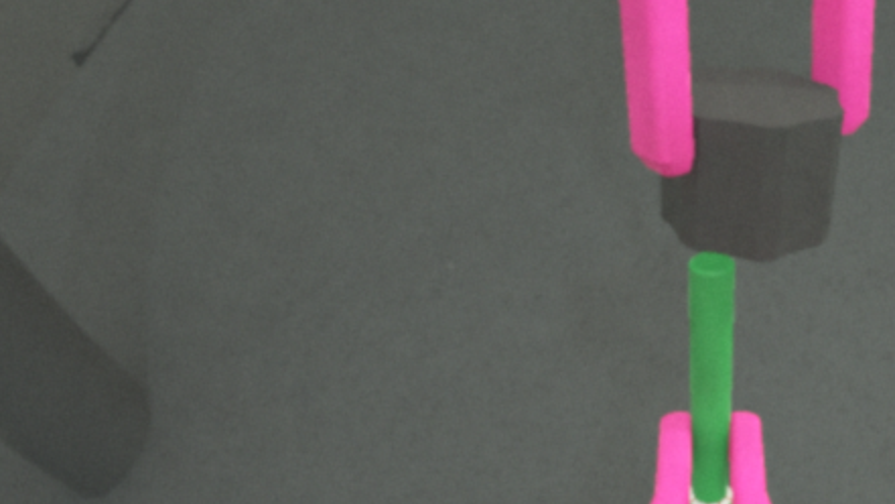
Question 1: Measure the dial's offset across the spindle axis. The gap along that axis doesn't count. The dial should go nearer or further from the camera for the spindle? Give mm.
Further, 1.5 mm.
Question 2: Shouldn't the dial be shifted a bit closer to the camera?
No
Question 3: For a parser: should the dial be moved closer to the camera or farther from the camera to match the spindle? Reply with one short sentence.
It should be moved farther from the camera.
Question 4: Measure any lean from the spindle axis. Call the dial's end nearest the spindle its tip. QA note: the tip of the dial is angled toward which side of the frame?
Left
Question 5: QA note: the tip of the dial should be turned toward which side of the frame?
Right
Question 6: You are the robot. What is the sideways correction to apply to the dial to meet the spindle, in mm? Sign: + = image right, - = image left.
-3.9 mm
